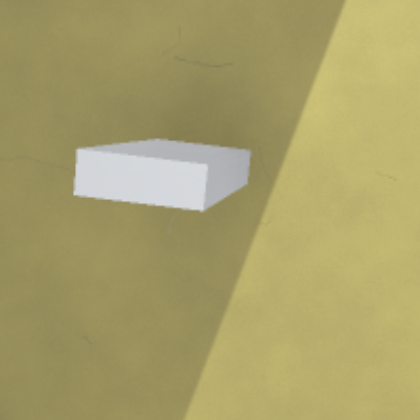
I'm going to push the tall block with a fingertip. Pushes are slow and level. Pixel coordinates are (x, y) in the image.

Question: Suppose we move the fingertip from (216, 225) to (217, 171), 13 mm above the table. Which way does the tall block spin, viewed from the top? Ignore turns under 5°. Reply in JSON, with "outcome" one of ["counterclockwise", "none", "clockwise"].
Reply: {"outcome": "counterclockwise"}
